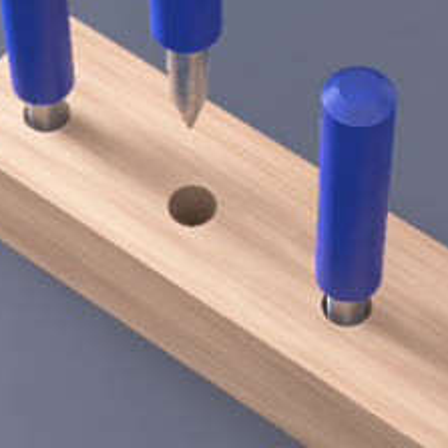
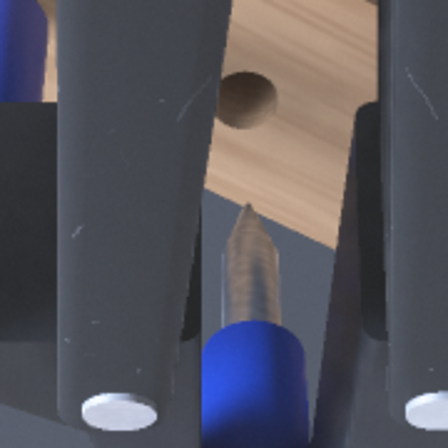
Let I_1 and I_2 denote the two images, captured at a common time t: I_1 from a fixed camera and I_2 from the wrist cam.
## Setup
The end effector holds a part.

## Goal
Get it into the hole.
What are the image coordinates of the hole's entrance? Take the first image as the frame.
(192, 205)

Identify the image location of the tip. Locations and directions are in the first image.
(190, 126)

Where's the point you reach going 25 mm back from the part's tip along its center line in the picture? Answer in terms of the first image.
(186, 17)

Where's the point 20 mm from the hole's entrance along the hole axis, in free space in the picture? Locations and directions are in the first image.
(189, 127)

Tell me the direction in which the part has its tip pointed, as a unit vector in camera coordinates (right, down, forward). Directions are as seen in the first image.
[-0.03, 0.67, 0.74]

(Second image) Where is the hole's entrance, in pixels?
(244, 100)

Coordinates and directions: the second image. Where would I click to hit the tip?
(248, 206)

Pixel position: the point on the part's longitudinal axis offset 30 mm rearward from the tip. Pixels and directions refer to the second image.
(254, 409)

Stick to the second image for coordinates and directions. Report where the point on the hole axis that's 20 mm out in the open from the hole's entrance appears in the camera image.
(248, 214)

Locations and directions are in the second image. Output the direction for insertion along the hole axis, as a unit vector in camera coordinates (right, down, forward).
[0.00, -0.71, 0.71]

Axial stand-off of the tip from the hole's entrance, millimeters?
20 mm

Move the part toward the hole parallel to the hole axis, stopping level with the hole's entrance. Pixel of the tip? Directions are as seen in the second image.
(244, 95)

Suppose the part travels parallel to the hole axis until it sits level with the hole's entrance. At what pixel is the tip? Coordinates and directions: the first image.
(192, 202)
